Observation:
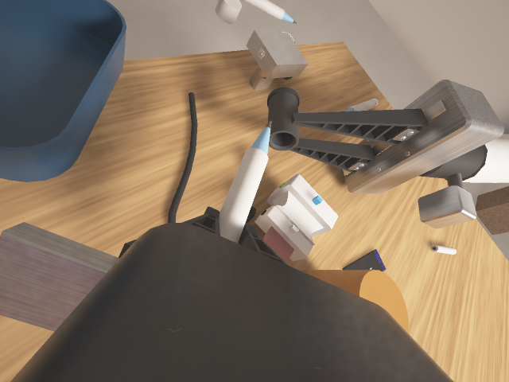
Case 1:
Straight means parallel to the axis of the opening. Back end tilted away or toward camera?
toward
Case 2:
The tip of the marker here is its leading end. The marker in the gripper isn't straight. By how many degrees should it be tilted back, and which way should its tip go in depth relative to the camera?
3°, tip toward the camera
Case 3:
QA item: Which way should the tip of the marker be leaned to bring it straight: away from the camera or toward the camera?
The tip should be leaned 3° toward the camera.
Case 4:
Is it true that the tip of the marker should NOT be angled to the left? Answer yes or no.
no
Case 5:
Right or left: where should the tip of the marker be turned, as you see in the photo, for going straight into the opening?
left
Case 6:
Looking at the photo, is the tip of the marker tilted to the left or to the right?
To the right.
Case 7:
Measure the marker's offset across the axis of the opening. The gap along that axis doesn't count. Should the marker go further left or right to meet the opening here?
right
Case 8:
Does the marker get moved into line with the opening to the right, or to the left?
right
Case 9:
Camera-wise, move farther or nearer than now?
Farther
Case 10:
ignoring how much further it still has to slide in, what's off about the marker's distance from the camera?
it's too close
